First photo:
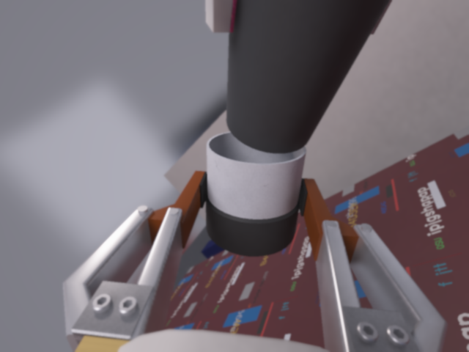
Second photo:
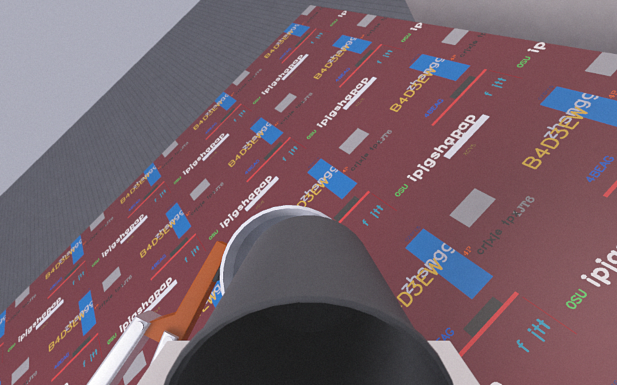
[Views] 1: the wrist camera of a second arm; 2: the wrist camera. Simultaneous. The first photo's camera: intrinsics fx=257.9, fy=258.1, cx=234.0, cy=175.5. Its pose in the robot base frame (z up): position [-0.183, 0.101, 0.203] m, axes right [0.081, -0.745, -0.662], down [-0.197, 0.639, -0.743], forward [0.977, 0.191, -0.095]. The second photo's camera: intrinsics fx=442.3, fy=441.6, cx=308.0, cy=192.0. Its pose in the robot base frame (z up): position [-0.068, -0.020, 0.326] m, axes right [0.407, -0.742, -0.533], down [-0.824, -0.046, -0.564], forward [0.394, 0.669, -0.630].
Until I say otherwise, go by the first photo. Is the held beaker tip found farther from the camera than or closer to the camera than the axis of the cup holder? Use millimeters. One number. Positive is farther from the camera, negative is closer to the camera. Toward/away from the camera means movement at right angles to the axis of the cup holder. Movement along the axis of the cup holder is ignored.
3.3
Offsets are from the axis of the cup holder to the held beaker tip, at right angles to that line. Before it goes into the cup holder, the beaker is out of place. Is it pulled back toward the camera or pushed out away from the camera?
Pushed out
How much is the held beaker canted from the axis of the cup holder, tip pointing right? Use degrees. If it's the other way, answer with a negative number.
-8
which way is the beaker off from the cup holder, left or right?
right
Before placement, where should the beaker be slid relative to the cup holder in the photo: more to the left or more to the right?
It should be slid more to the left.
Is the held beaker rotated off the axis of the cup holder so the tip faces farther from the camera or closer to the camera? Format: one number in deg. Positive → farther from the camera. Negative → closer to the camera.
21
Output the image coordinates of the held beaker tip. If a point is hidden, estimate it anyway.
(268, 124)
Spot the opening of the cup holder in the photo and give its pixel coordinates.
(255, 144)
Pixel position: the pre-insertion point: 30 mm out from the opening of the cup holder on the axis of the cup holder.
(259, 92)
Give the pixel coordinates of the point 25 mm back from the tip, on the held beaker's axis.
(279, 85)
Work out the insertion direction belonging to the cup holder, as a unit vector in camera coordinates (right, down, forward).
[-0.03, 0.89, 0.45]
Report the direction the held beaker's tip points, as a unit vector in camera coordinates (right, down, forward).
[-0.13, 0.66, 0.74]
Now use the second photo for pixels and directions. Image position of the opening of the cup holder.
(290, 274)
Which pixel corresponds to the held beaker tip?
(308, 276)
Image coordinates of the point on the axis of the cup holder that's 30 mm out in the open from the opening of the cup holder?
(289, 278)
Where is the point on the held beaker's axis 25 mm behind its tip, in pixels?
(308, 307)
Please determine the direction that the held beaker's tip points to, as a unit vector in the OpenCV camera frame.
[0.00, -0.24, 0.97]
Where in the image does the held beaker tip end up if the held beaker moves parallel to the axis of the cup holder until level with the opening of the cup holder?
(307, 274)
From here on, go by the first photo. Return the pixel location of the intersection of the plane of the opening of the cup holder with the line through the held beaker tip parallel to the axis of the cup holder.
(266, 143)
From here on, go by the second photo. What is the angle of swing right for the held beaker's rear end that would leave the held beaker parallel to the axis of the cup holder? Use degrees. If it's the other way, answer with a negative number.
2
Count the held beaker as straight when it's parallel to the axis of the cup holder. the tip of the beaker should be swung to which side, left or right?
left
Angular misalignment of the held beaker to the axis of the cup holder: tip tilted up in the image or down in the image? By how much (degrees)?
22 degrees up
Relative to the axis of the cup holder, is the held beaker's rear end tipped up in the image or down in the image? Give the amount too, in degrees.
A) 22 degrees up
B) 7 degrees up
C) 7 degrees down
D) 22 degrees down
D
